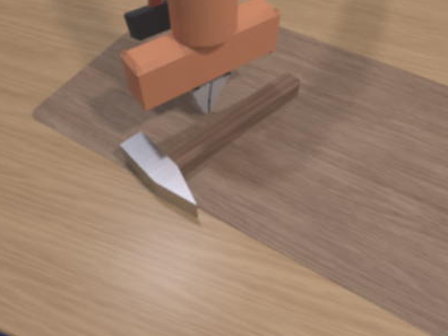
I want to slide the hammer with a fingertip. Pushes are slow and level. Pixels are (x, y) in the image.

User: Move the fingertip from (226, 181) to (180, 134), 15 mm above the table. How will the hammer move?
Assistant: It slides, and turns counterclockwise by about 40° (seen from above).
